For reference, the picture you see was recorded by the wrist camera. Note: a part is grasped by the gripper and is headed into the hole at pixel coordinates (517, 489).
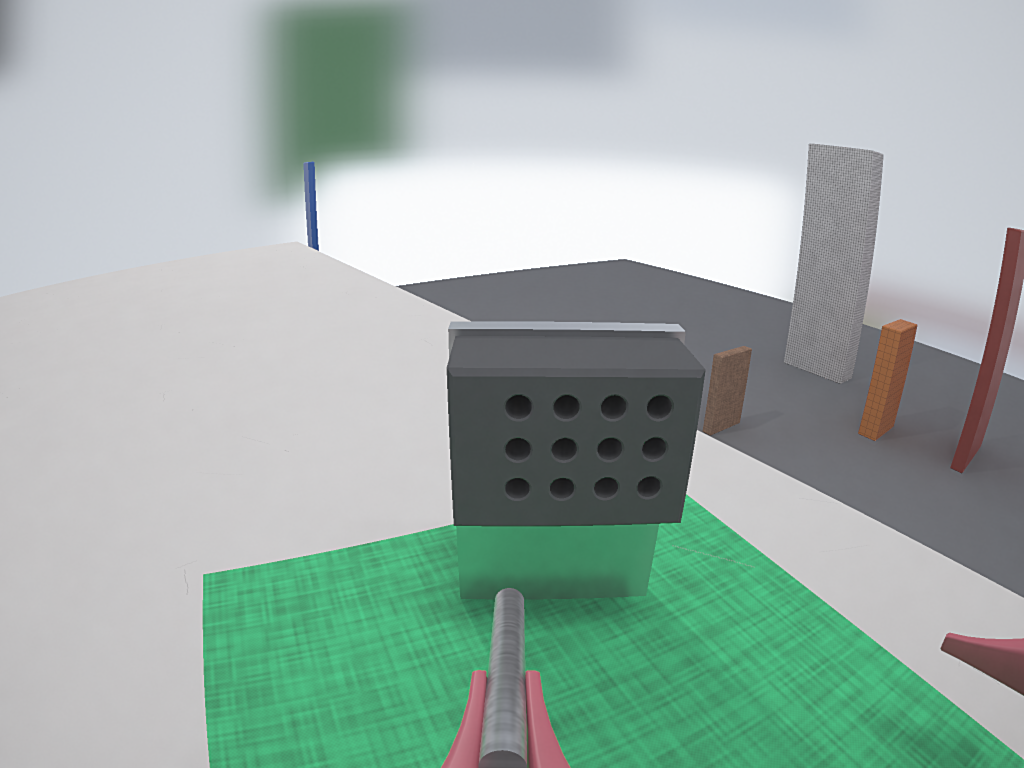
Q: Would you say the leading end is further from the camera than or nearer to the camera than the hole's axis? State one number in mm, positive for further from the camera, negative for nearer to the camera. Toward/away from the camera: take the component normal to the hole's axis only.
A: +4
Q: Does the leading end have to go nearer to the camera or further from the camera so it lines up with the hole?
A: nearer
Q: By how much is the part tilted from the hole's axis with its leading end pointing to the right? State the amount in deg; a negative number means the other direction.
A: +1
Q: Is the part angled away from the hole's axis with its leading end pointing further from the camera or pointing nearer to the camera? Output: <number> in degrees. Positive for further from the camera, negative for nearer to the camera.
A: +20
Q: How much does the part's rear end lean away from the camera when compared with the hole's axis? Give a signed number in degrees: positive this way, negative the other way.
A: -20
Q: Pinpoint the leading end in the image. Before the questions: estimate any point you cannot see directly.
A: [509, 601]
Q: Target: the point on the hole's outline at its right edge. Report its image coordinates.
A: [529, 489]
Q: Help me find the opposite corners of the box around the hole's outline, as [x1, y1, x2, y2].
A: [505, 479, 529, 499]
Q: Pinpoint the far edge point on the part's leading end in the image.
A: [509, 614]
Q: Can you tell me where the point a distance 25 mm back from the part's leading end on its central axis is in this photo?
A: [507, 650]
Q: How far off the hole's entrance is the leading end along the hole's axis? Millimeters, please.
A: 45 mm
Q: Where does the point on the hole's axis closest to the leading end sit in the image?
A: [520, 588]
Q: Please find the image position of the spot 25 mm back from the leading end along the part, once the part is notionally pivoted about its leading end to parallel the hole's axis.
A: [509, 680]
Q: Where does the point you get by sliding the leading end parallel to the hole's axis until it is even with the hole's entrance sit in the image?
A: [509, 500]
